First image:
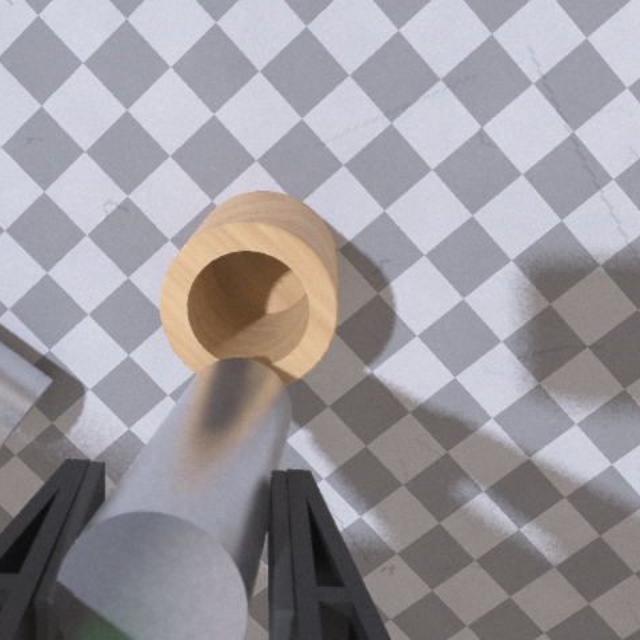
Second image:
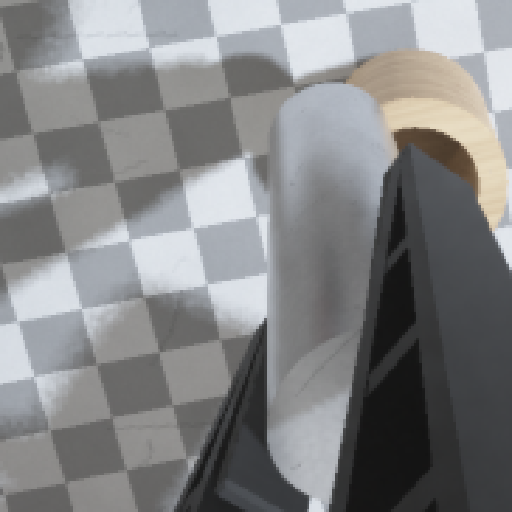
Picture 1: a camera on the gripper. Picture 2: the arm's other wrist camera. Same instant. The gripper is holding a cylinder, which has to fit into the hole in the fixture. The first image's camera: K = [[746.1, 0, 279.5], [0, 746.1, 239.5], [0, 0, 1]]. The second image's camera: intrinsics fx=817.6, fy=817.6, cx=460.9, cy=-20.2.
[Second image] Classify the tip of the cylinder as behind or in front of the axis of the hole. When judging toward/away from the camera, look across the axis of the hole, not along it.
In front

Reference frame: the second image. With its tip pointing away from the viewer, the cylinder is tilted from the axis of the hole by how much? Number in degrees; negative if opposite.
-3

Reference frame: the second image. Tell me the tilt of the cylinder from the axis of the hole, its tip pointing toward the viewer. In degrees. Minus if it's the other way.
3

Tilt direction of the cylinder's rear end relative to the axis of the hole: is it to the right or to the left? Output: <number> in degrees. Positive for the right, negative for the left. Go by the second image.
8

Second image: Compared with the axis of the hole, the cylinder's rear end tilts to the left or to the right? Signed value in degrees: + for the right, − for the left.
8

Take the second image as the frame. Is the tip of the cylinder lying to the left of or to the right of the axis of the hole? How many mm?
Left, 16 mm

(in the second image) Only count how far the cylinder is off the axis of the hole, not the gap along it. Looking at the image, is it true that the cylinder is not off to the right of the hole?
Yes
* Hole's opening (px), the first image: [247, 310]
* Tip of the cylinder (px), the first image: [237, 410]
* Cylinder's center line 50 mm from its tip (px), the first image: [181, 535]
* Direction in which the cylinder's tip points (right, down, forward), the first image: [0.09, -0.09, 0.99]
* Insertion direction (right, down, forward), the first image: [0.07, -0.24, 0.97]
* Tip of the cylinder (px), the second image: [330, 139]
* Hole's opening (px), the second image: [415, 188]
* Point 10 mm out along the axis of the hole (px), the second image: [417, 213]
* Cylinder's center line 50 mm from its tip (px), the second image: [359, 318]
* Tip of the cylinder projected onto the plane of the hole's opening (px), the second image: [331, 130]
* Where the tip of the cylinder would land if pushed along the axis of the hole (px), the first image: [240, 400]

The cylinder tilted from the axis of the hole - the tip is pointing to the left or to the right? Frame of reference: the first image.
Right
